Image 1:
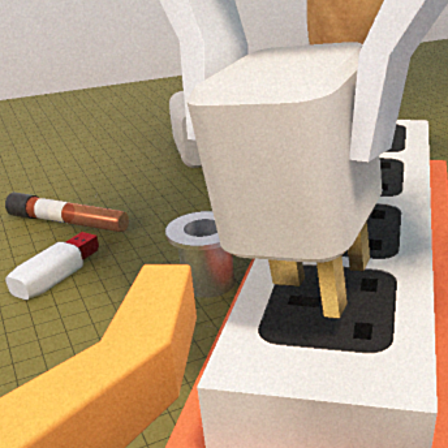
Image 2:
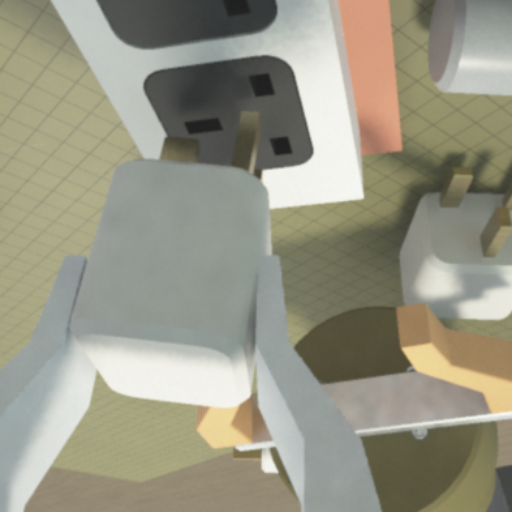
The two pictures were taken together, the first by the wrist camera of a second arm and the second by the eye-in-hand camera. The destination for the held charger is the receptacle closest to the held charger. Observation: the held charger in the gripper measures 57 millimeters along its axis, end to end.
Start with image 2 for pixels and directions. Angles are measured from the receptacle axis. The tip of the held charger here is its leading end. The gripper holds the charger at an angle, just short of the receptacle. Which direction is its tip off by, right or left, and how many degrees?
Right, 7 degrees

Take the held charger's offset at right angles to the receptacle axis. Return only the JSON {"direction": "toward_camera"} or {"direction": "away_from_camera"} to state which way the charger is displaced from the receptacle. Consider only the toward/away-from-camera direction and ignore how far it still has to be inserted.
{"direction": "away_from_camera"}

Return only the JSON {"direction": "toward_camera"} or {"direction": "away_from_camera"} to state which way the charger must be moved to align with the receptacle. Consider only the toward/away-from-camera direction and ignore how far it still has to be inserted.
{"direction": "toward_camera"}

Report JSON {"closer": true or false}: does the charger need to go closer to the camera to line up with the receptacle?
{"closer": true}

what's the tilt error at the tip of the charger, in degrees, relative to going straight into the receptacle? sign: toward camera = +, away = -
+3°

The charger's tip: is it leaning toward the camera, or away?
toward

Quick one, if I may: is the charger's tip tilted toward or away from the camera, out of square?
Toward

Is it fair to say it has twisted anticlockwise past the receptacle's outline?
No

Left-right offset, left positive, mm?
4.3 mm

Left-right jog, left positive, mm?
-4.3 mm
